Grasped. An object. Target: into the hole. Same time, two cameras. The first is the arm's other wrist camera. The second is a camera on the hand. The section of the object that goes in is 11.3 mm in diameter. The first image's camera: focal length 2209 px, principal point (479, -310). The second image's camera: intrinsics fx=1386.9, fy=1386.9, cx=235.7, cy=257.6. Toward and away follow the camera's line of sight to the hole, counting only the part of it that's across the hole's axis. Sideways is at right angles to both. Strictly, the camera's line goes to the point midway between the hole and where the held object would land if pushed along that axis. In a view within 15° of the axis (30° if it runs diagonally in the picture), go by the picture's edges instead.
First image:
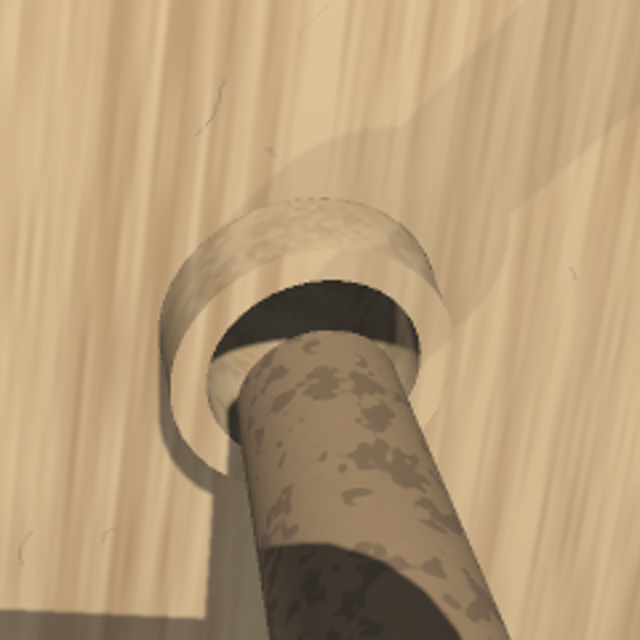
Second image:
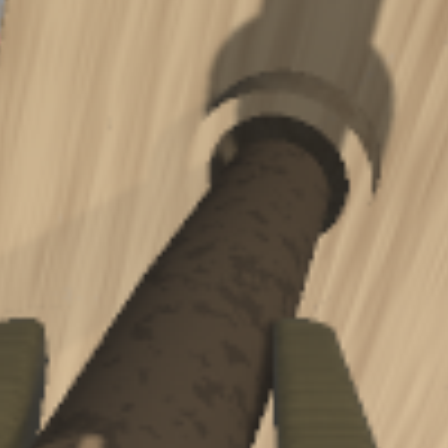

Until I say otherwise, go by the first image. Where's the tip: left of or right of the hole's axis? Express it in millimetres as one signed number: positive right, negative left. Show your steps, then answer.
Tip at (317, 398), hole at (314, 371)
Gap along the axis ≈ 2.0 mm
Pushed straight in, it lands at (311, 374)
Its miss has a component of 4.5 px left
Scale that way ≈ 18.32 px/mm
Offset = 4.5 / 18.32 = 0.2 mm
So: -0.2
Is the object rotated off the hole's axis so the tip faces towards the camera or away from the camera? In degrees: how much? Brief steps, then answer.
If it were straight, the object would be seen about 41° from end-on
It's seen about 41° from end-on
Its tail end leans 41 - 41 = 0°
So: 0°
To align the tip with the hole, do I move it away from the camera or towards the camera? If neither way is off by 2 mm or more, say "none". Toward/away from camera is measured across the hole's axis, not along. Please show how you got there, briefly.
The first image: tip at (317, 398), hole at (314, 371)
The second image: tip at (275, 190), hole at (277, 181)
Let g be the gap along the axis, d the offset away from the first image's camera, and s the offset to the right in the first image
s ≈ -0.2 mm
In the first image it looks 1.4 mm out along the axis: 0.64 g + 0.77 d = 1.4
In the second image it looks 0.7 mm out along the axis: 0.46 g - 0.78 d + 0.42 s = 0.7
Solving: g = 2.0 mm, d = 0.2 mm
So: none
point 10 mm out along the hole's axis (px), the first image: (350, 496)
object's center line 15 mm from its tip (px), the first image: (374, 600)
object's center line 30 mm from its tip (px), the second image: (177, 387)
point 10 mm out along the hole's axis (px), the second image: (251, 234)
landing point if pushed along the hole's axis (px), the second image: (280, 180)
